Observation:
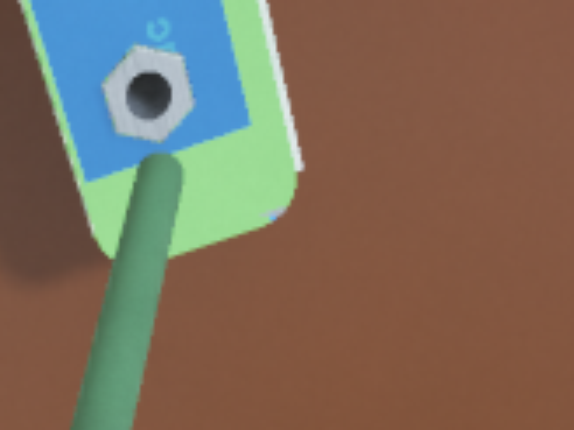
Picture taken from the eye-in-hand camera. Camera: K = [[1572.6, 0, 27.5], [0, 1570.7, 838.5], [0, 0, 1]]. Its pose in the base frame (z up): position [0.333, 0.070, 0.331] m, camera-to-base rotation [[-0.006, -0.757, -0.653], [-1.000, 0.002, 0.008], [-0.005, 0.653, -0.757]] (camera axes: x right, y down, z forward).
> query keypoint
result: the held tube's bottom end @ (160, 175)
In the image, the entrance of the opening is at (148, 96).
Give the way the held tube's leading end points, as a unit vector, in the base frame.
[0.12, -0.16, -0.98]

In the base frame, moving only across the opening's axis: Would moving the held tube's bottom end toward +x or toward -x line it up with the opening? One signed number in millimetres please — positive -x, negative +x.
-3.3

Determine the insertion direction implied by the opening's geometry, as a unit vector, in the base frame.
[0.00, 0.00, -1.00]
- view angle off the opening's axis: 15.9°
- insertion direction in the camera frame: [0.01, -0.65, 0.76]
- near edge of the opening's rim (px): (144, 71)
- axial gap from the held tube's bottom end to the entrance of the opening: 25.3 mm

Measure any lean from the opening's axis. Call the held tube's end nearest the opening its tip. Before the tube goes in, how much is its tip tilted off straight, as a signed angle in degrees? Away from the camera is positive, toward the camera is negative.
-4.9°
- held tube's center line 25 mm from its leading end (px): (139, 265)

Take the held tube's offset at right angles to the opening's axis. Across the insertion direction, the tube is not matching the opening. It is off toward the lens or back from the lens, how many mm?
Back from the lens, 3.3 mm.
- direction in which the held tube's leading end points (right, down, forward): [0.16, -0.73, 0.66]

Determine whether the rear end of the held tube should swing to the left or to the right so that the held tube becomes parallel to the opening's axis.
right

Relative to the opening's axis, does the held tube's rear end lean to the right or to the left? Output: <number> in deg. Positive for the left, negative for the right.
10.4
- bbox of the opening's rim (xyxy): [125, 71, 171, 120]
